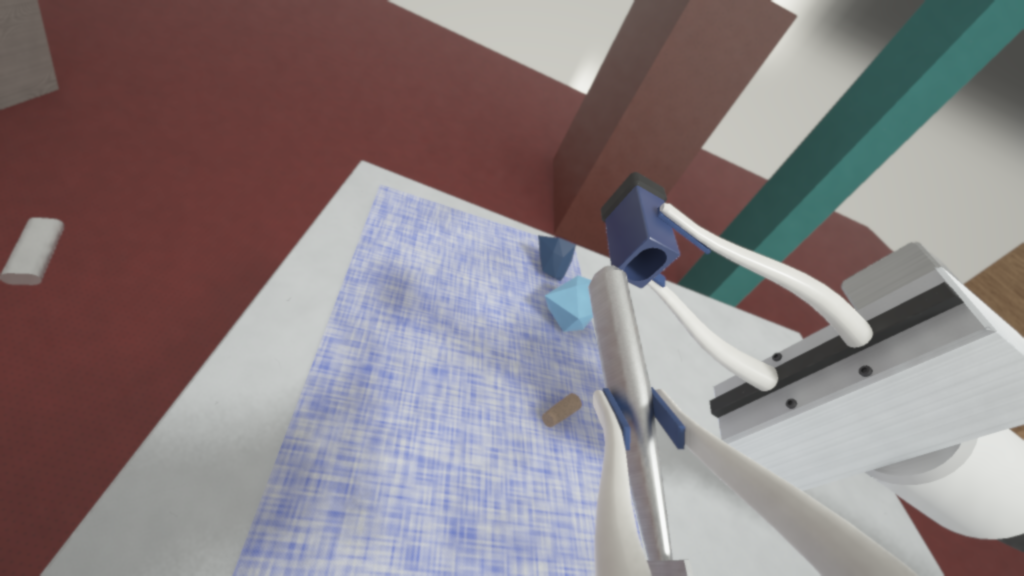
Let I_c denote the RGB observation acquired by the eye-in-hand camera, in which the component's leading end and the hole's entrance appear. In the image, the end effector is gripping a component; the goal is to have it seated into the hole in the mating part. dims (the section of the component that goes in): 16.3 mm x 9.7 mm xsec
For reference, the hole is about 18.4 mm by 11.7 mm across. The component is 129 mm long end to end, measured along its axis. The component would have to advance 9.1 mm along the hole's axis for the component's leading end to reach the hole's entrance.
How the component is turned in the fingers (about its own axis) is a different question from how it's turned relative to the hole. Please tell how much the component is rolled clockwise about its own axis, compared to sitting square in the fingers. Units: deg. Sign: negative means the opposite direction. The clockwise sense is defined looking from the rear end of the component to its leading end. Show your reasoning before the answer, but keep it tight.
Across its leading end, its midline runs from [598, 270] to [611, 273]
Square in the fingers, that would run from [597, 272] to [612, 271]
So it's rolled about 29° clockwise
Answer: +29
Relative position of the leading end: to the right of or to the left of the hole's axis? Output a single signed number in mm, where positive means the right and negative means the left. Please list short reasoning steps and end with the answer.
Leading end at [605, 272], hole at [645, 264]
Gap along the axis ≈ 9.1 mm
Pushed straight in, it lands at [603, 256]
Its miss has a component of 39.9 px to the left
Scale that way ≈ 2.66 px/mm
Offset = 39.9 / 2.66 = 15.0 mm
Answer: -15.0
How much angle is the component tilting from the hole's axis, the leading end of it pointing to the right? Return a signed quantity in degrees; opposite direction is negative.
-3
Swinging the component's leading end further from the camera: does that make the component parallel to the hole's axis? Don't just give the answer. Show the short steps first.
If it were straight, the component would be seen about 43° from end-on
It's seen about 60° from end-on
Its rear end leans 60 - 43 = 17° further from the camera, so its leading end points nearer to the camera
Answer: Yes
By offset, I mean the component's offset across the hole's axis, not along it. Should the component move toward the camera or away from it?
away
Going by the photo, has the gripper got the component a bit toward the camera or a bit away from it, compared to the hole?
A bit toward the camera, 7.8 mm.
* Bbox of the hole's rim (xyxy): [624, 247, 666, 281]
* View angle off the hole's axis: 43 deg
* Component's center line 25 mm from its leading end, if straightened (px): [610, 323]
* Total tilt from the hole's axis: 17 deg
